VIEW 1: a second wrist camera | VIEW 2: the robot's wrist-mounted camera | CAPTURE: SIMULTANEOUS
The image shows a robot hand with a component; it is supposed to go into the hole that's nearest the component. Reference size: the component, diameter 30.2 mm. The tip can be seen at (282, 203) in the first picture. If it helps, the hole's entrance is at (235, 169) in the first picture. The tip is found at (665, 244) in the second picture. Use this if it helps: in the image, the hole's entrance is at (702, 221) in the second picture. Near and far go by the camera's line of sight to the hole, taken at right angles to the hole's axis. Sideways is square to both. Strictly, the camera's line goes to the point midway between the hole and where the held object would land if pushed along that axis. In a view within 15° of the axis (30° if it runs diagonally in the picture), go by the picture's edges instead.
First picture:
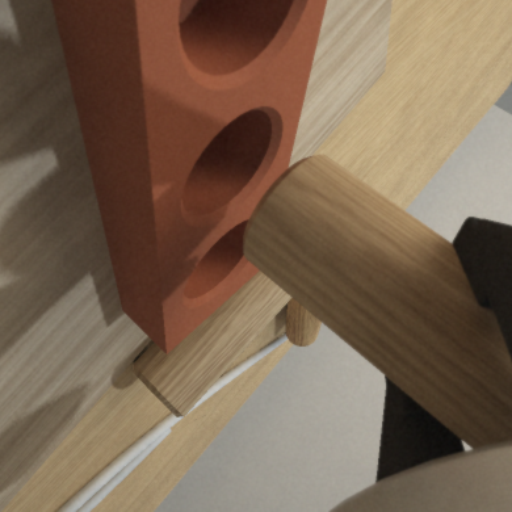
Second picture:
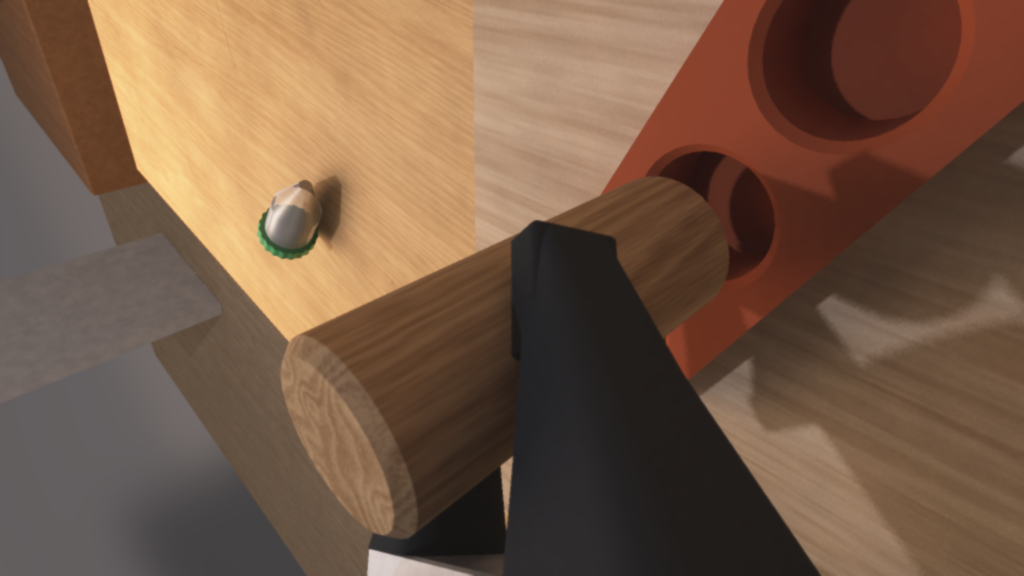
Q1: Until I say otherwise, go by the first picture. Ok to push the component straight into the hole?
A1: Yes. It's lined up and straight, so slide it straight in.
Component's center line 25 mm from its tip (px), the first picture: (368, 269)
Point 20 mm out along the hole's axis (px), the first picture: (298, 216)
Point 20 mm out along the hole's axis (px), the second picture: (653, 251)
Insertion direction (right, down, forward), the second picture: [0.71, -0.38, 0.60]
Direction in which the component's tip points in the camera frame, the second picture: [0.70, -0.38, 0.60]
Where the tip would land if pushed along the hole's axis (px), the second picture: (701, 222)
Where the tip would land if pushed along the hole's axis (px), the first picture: (235, 168)
